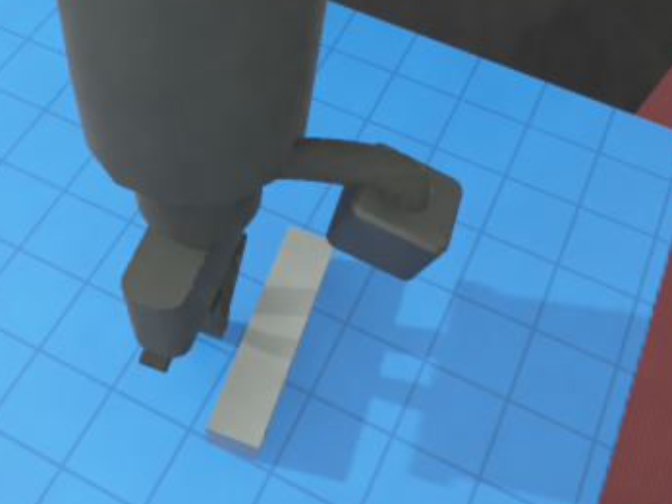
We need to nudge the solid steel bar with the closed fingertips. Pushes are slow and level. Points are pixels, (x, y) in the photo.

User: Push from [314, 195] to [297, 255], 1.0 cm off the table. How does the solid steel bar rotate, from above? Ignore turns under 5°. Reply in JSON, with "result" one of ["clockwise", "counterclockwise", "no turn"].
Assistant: {"result": "no turn"}
